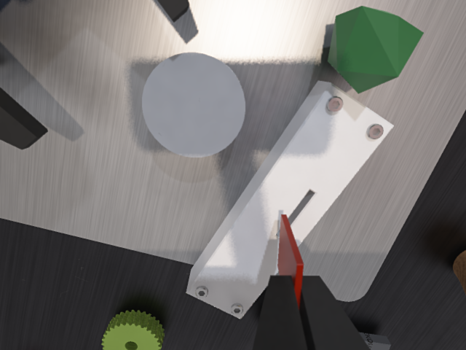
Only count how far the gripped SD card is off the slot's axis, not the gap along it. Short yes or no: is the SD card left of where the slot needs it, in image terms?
Yes
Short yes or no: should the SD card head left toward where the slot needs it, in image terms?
No
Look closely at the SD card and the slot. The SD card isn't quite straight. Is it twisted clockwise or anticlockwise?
anticlockwise
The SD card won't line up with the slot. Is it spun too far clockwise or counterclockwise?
It's spun 31° too far counterclockwise.
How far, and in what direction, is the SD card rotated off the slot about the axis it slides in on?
31 degrees counterclockwise
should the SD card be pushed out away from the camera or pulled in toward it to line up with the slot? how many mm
pulled in toward the camera, 5.7 mm
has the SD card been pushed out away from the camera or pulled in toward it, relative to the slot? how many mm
pushed out away from the camera, 5.7 mm
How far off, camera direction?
5.7 mm too far from the camera.
